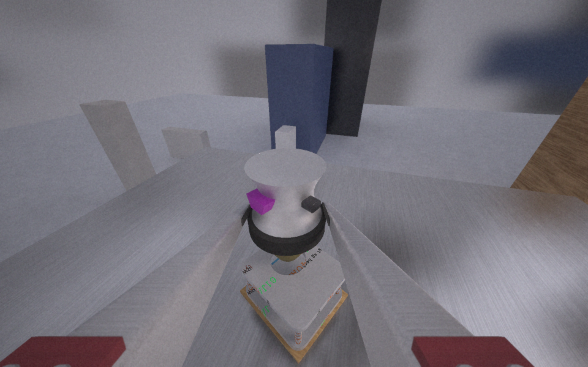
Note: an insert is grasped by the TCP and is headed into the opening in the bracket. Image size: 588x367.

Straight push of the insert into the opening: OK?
Yes. It's lined up and straight, so slide it straight in.
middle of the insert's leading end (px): (287, 251)
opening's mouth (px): (288, 258)
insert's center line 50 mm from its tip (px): (286, 201)
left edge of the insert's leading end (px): (275, 251)
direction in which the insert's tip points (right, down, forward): [0.00, 0.84, 0.54]
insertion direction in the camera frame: [0.00, 0.84, 0.54]
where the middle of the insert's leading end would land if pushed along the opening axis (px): (288, 258)
